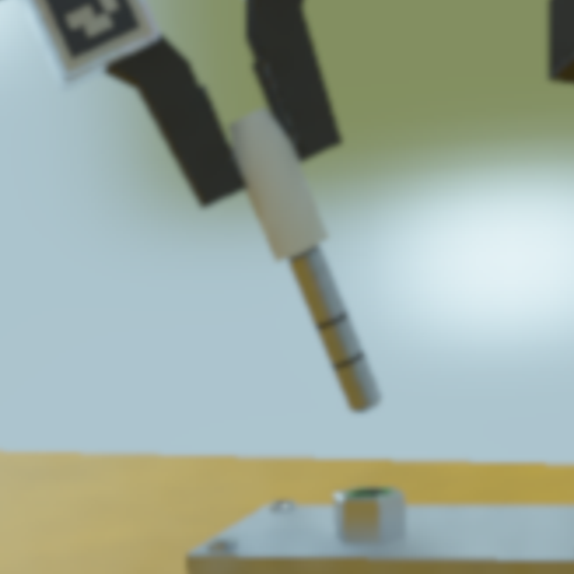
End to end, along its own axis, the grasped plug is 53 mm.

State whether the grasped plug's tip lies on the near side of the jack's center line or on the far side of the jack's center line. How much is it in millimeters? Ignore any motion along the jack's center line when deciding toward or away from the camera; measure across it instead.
Unclear from this view: probably between 11.0 mm to the near side and 5.0 mm to the far side. I'd look again from closer, or from another side.
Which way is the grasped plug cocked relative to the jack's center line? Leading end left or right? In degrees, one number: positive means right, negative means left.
+20
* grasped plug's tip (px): (368, 408)
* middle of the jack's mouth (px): (368, 492)
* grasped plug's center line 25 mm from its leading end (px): (313, 276)
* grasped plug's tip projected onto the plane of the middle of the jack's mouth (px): (372, 499)
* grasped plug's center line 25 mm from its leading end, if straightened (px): (361, 263)
